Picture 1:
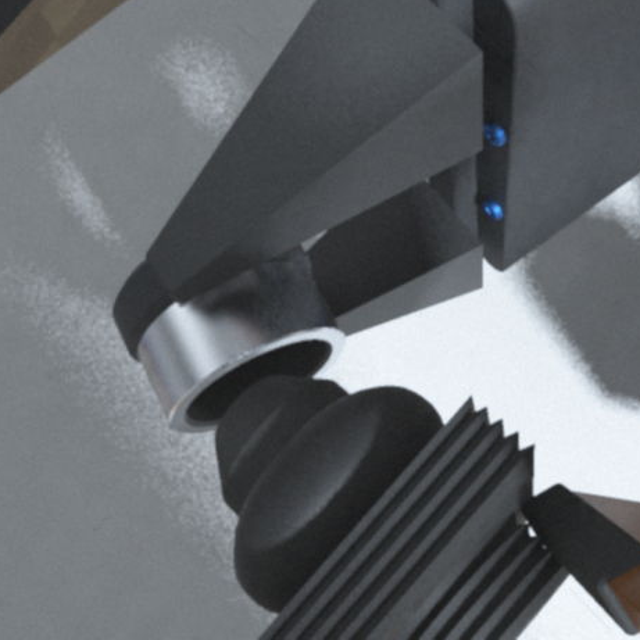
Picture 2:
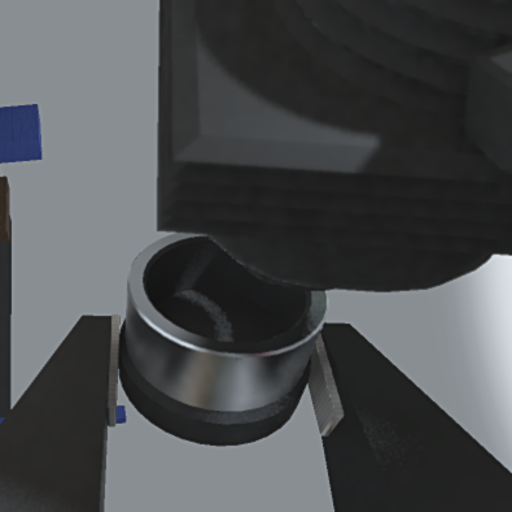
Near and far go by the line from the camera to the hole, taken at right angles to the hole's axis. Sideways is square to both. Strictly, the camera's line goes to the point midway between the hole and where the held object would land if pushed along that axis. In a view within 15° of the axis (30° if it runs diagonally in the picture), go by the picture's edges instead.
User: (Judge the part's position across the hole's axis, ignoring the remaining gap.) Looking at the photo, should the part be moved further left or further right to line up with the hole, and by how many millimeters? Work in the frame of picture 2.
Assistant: Further left, 8.1 mm
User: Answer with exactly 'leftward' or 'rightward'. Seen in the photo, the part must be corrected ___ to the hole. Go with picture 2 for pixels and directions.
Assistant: leftward
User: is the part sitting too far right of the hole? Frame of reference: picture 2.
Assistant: yes
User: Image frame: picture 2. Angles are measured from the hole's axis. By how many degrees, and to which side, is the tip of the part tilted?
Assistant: 9° to the left
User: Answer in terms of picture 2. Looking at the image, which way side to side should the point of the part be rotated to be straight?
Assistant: Right
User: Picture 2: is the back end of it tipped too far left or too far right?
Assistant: right
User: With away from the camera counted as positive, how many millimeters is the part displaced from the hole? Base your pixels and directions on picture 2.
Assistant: 5.6 mm
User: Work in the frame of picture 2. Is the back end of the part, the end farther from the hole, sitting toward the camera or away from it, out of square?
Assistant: Toward the camera
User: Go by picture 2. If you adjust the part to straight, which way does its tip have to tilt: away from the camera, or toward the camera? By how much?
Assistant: Toward the camera, 18 degrees
